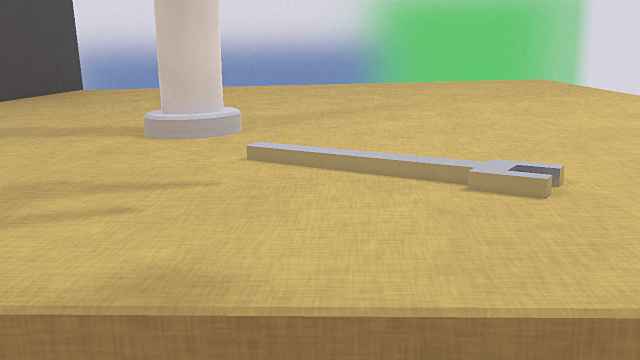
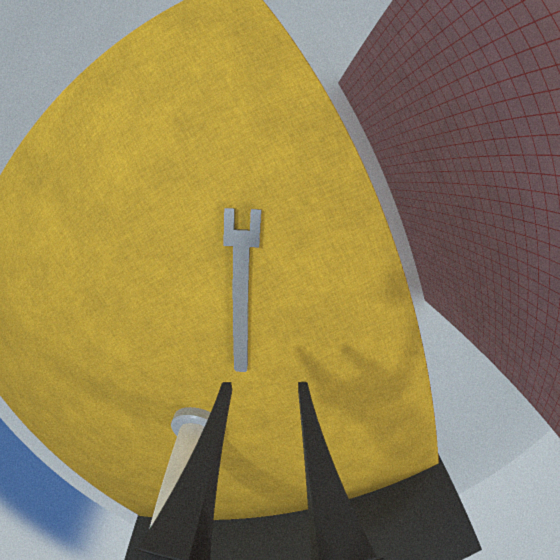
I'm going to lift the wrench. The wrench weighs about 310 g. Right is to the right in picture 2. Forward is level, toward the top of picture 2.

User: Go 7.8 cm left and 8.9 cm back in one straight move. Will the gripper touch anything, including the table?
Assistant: No.
